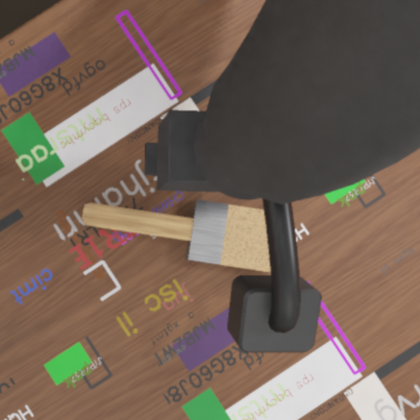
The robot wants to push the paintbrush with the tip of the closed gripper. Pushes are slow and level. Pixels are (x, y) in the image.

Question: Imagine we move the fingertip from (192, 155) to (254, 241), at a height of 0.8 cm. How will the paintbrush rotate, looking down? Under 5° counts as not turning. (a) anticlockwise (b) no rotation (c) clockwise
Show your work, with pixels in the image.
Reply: In the image, it goes mostly down.
The center of mass is at (198, 231).
The push's line passes right of the center of mass.
Pushing down, right of the center of mass, turns it clockwise.
Answer: c
